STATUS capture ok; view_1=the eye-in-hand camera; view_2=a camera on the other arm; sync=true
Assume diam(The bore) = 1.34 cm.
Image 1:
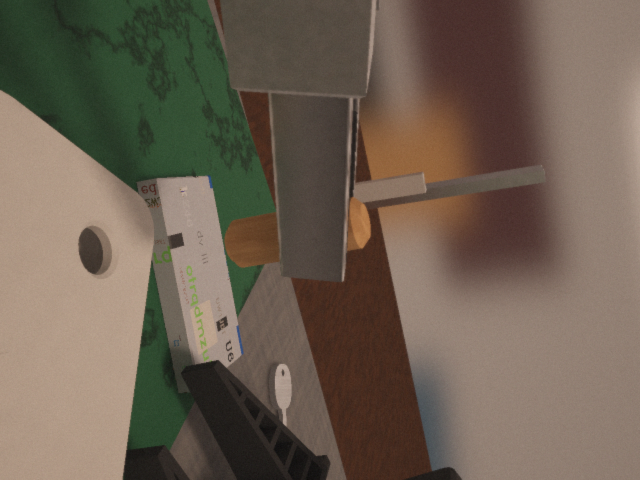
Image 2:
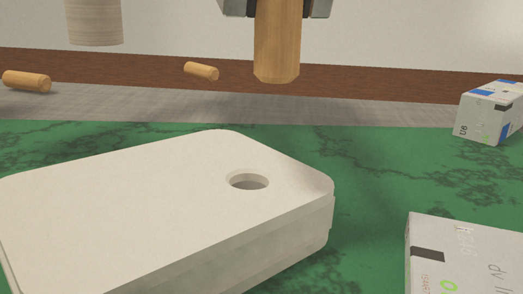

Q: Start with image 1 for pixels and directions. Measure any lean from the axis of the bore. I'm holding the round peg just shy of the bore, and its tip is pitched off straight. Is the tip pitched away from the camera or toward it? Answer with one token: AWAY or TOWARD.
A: AWAY
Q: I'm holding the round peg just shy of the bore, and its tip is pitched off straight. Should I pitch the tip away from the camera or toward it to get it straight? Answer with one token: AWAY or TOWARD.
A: TOWARD
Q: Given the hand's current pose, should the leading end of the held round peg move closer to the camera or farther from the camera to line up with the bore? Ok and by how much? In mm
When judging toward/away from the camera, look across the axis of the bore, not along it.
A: Closer, 8.8 mm
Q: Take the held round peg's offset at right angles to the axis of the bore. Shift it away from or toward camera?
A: Toward
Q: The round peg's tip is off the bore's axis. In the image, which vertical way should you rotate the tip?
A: Up
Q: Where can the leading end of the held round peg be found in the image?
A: (232, 244)
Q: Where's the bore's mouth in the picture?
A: (99, 249)
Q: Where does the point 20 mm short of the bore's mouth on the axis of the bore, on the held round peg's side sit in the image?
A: (164, 239)
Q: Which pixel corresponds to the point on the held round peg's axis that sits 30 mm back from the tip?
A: (339, 225)
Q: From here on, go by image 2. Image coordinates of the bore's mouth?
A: (249, 178)
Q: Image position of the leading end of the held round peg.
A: (275, 80)
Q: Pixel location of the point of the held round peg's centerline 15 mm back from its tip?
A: (277, 25)
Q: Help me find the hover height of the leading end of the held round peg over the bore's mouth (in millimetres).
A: 34.7 mm
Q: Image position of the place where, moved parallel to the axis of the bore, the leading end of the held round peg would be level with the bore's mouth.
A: (269, 189)
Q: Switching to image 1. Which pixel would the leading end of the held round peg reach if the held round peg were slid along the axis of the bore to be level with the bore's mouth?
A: (122, 260)
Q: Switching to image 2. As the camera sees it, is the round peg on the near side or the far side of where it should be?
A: the near side
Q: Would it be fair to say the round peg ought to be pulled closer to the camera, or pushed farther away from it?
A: pushed
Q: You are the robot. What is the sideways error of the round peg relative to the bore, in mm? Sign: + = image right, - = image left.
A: +6.8 mm
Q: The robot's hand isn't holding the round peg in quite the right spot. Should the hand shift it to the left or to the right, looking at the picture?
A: It should shift it to the left.
